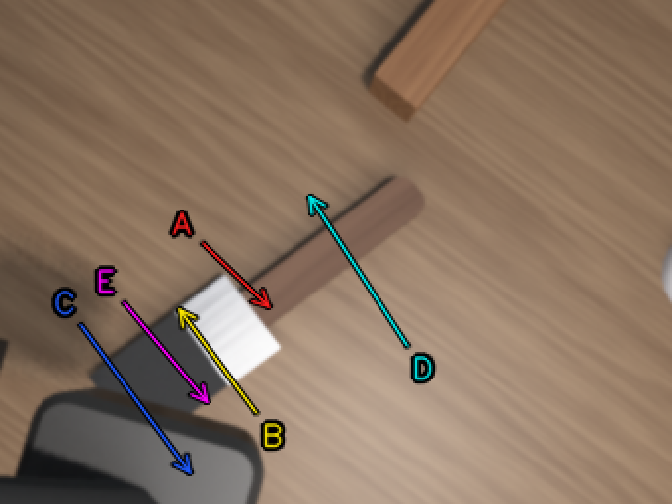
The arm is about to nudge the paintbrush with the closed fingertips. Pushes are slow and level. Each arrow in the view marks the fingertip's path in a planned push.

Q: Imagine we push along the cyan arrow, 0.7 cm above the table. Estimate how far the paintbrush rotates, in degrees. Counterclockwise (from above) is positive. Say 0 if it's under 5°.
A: 29
